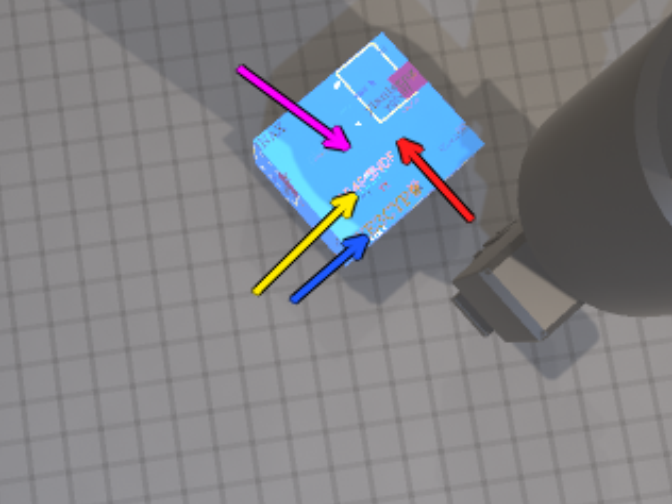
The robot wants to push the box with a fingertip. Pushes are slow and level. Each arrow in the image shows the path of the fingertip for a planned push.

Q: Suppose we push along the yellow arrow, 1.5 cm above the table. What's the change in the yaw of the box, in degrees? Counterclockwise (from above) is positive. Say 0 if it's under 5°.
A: 7
